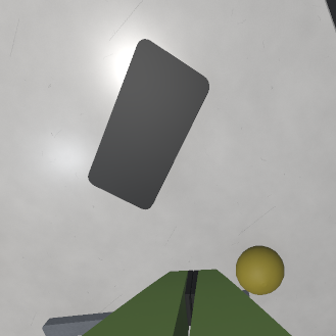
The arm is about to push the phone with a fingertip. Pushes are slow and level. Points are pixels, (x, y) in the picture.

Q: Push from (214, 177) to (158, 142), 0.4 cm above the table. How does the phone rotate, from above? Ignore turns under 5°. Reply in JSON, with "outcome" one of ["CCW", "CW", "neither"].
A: {"outcome": "neither"}
